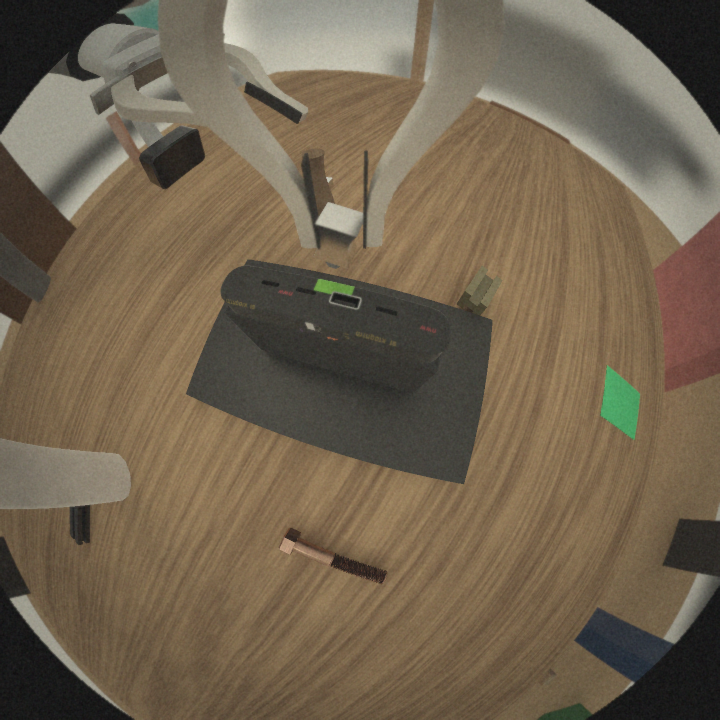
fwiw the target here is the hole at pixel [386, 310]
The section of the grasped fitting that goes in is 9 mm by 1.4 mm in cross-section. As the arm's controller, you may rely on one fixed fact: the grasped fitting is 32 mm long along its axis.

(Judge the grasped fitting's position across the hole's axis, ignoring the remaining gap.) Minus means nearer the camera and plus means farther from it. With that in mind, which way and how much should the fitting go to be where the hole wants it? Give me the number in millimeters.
-20 mm

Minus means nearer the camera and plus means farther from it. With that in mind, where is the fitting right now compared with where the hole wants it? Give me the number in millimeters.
+20 mm

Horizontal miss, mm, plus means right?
-24 mm

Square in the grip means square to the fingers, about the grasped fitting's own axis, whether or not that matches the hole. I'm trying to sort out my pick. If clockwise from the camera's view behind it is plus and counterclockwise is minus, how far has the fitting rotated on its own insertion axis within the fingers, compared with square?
17°

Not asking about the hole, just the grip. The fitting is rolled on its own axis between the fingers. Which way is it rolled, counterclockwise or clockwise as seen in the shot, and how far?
Clockwise, 17°

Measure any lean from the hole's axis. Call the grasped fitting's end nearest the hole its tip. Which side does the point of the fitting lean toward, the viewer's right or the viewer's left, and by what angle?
The viewer's left, 11°

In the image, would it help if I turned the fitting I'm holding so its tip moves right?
Yes

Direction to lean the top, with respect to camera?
Away from the camera.

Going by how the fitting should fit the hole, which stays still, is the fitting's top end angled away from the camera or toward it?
The top end is angled 3 degrees toward the camera.
